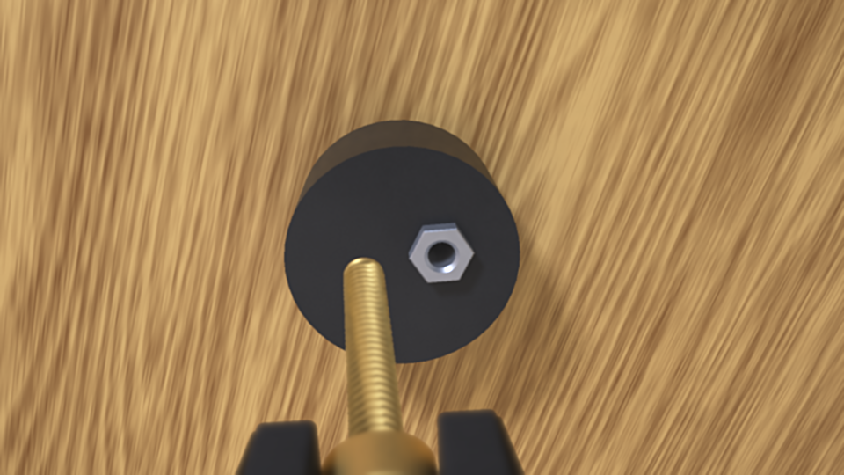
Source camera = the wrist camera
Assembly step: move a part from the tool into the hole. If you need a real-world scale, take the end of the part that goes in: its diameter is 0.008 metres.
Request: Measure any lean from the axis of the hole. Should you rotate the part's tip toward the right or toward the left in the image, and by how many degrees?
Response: Toward the right, 3°
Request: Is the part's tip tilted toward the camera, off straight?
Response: Yes.
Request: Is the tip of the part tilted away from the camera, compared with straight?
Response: No
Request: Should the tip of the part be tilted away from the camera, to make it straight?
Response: Yes
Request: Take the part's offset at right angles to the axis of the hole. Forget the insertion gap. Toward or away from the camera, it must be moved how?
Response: Away from the camera
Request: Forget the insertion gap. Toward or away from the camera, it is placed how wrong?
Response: Too much toward the camera
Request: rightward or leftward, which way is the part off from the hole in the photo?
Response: leftward
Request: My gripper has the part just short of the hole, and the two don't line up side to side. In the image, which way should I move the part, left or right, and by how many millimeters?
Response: Right, 19.8 mm
